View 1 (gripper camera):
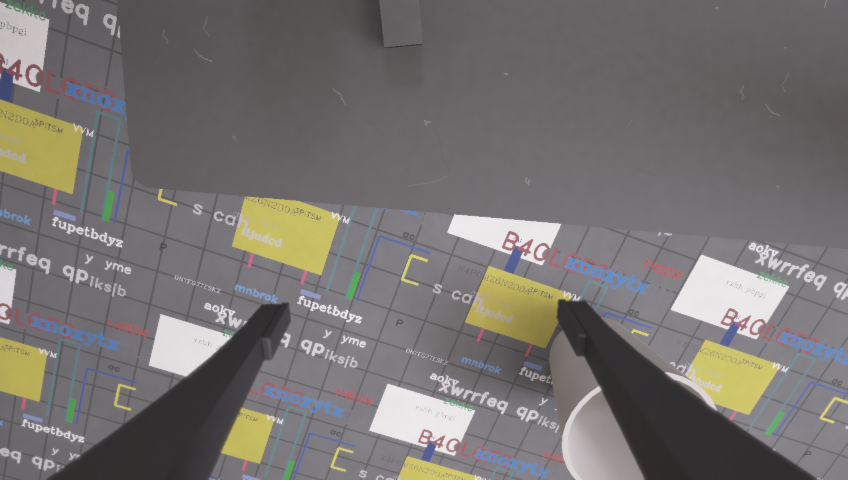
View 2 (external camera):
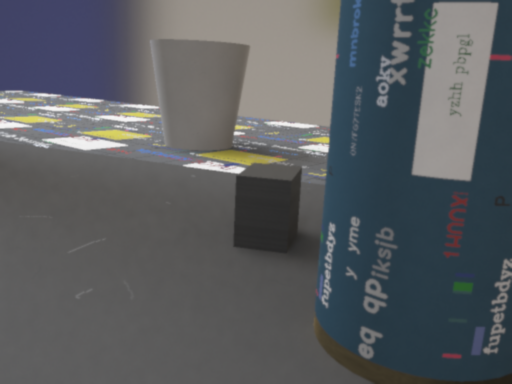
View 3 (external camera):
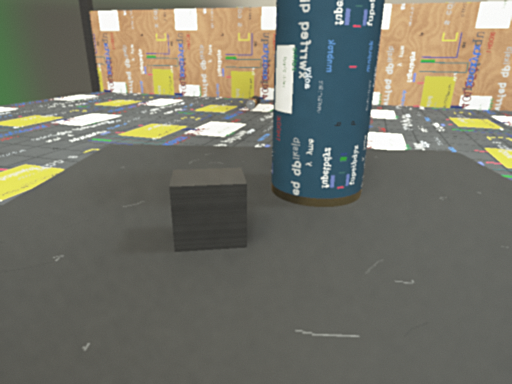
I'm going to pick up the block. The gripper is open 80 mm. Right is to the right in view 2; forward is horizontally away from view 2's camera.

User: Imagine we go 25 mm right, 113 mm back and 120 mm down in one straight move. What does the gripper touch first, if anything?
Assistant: Nothing
